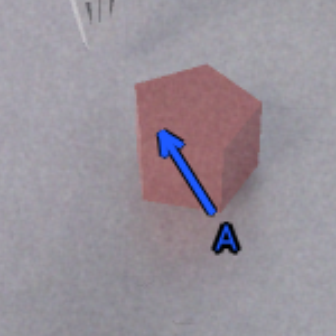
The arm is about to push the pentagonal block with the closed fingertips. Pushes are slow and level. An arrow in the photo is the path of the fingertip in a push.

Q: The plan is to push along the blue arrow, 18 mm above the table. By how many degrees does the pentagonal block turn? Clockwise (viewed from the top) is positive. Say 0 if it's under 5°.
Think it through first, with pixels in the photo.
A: The push goes from (211, 211) to (162, 134).
In the photo, it goes mostly up.
The center of mass is at (193, 138). Projected to the push's height, it's at (193, 118).
The push's line passes left of the center of mass.
Pushing up, left of the center of mass, turns it clockwise.
Answer: 22
